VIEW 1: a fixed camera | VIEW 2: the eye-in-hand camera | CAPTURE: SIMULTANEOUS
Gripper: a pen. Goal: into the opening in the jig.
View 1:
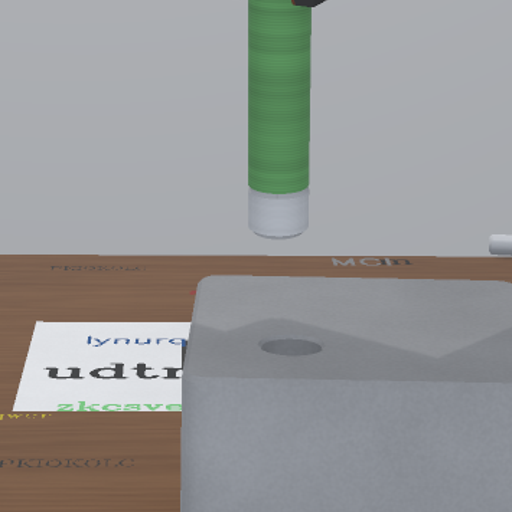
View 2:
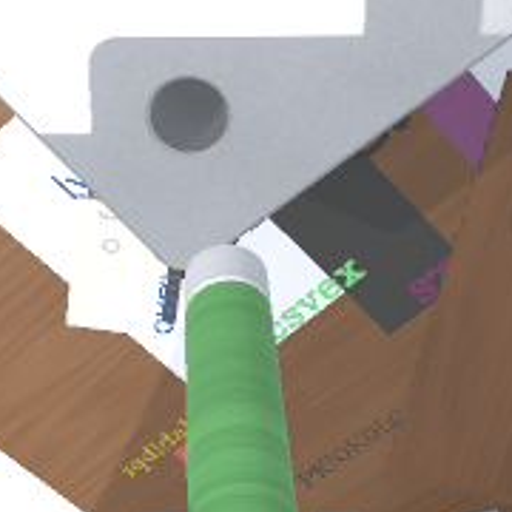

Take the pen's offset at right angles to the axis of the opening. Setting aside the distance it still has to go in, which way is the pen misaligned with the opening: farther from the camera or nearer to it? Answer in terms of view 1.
Nearer
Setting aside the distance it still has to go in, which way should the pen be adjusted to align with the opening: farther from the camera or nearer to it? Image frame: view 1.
Farther
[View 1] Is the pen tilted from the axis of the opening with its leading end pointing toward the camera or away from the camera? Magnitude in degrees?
away, 7°
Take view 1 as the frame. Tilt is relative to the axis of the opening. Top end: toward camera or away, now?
toward
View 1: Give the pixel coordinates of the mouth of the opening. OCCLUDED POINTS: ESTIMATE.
(291, 345)
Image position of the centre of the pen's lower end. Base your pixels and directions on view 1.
(278, 230)
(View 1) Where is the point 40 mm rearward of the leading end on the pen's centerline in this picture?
(279, 14)
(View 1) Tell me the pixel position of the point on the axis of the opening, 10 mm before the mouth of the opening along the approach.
(292, 294)
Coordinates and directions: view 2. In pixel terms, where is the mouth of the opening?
(188, 117)
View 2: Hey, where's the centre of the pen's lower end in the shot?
(225, 274)
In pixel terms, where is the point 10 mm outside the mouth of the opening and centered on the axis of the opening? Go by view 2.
(184, 143)
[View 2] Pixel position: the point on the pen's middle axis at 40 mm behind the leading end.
(241, 504)
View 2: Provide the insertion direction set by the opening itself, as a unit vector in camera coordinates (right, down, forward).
[0.00, -0.50, 0.87]
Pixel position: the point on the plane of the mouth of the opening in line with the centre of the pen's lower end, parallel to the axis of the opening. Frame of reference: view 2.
(230, 192)
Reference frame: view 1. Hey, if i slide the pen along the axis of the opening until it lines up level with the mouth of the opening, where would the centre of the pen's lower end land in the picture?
(275, 367)
